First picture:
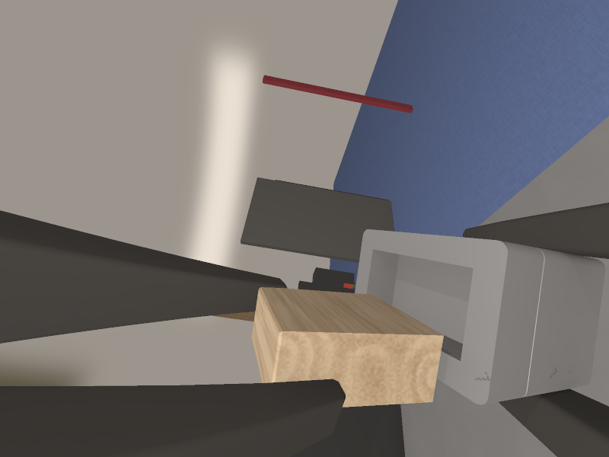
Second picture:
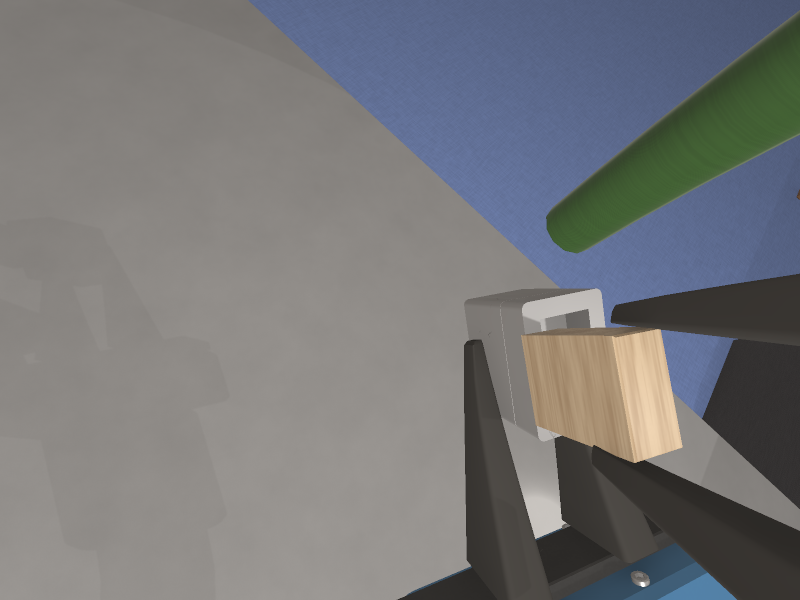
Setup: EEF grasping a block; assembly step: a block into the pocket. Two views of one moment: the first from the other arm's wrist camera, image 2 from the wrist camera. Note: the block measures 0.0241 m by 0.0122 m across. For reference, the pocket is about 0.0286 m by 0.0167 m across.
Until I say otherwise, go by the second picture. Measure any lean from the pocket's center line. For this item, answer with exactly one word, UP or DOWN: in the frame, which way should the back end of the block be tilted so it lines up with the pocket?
DOWN
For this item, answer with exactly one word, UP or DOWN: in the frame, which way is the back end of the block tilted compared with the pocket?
UP
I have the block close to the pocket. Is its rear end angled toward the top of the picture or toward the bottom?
Top
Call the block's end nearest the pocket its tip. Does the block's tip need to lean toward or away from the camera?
It needs to lean toward the camera.
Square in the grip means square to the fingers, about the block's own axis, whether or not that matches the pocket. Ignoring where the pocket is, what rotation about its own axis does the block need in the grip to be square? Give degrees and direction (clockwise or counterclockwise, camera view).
16° clockwise
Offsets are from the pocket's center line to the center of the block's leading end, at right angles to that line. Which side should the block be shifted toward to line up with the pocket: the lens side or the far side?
the far side
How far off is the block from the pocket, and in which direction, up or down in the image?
5 mm down
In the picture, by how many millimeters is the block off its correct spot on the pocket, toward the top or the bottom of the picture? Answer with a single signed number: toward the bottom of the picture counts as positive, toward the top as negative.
+5 mm
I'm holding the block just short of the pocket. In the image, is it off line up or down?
down
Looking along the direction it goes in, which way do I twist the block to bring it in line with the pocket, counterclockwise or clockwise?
Twist it 2° counterclockwise.
